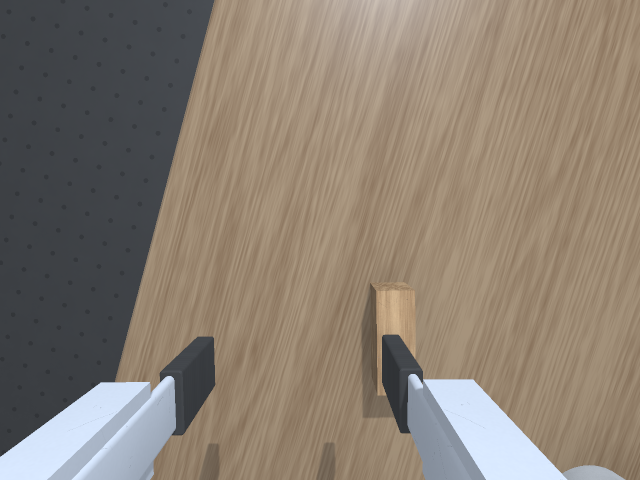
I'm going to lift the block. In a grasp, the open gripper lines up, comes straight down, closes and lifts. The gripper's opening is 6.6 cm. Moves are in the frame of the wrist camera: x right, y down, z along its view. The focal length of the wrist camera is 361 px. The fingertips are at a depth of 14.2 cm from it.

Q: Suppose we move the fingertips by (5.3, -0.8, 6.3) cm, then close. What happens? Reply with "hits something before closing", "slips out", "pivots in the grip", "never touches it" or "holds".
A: never touches it

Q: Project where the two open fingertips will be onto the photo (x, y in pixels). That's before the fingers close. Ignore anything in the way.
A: (339, 310) and (455, 309)

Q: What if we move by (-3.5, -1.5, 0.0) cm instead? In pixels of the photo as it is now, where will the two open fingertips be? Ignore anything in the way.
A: (127, 324) and (294, 322)

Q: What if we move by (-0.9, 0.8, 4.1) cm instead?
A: (220, 349) and (350, 348)

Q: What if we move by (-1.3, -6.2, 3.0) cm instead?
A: (205, 209) and (343, 208)

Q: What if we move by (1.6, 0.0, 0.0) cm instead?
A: (256, 361) and (423, 359)
